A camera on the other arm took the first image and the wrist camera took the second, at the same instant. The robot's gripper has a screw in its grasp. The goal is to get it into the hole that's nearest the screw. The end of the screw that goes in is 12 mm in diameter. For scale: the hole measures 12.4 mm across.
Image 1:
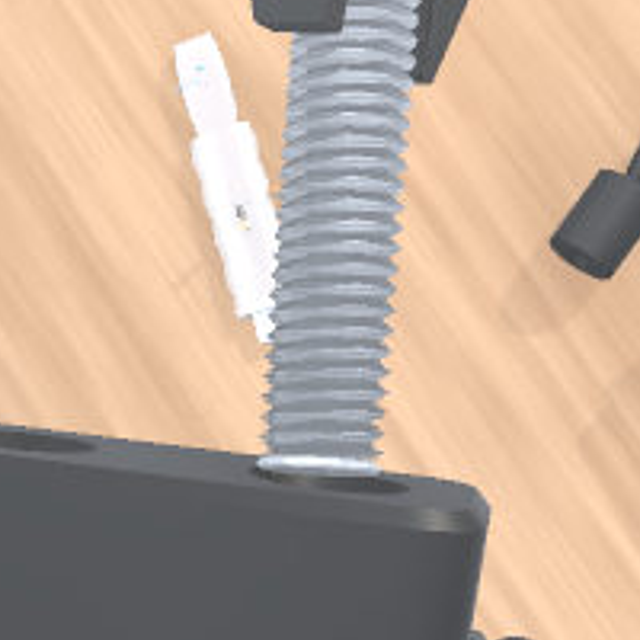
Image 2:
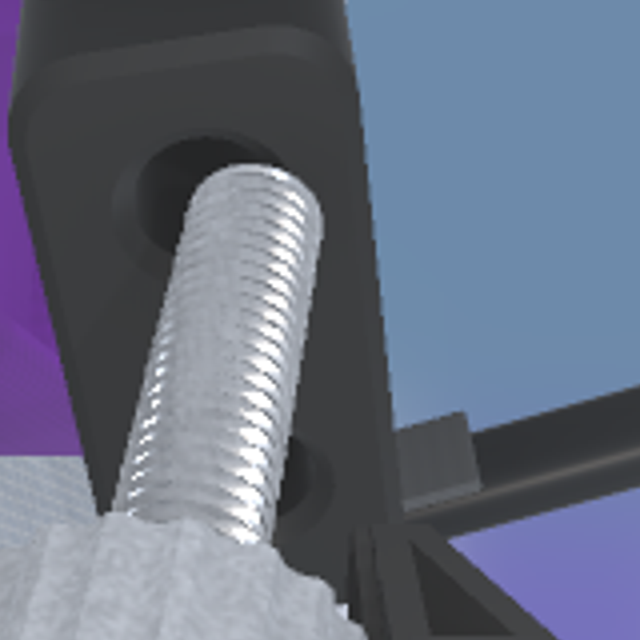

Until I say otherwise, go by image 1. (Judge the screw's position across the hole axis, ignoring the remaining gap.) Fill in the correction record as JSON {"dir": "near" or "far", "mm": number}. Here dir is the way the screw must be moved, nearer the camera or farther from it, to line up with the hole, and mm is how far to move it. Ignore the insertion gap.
{"dir": "far", "mm": 4}
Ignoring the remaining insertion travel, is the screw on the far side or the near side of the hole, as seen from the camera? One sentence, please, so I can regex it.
It is on the near side.
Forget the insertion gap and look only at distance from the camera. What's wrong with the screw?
Too close to the camera.
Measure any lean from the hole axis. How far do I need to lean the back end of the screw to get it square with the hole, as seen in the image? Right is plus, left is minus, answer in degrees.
3°
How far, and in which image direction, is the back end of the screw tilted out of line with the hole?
3° to the left
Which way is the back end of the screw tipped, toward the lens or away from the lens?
Away from the lens
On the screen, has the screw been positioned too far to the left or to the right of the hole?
It has been positioned too far to the left.
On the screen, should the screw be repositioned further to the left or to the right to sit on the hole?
It should be repositioned further to the right.
